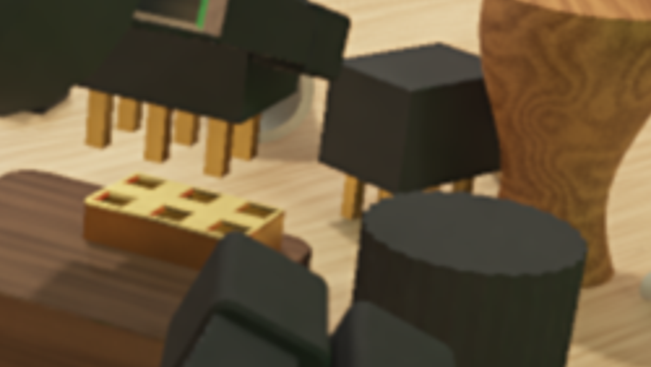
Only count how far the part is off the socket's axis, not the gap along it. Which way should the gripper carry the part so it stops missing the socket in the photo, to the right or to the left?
It should carry it to the right.

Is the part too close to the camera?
Yes.
